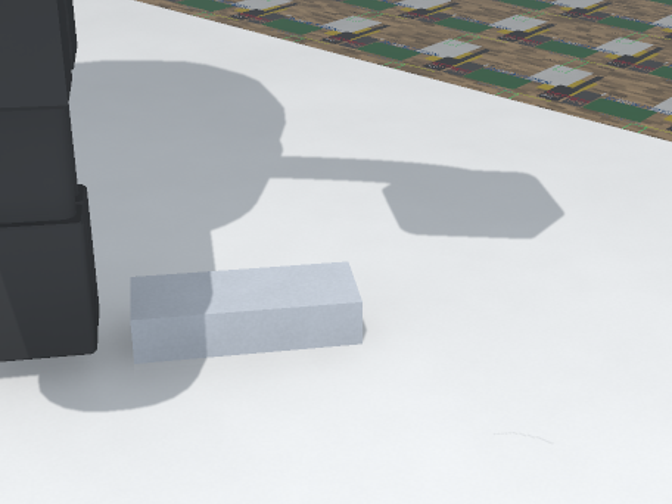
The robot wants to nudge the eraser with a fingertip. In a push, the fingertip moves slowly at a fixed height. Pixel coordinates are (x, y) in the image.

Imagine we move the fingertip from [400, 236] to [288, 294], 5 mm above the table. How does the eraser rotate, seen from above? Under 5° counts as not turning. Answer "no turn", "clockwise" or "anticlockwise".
clockwise
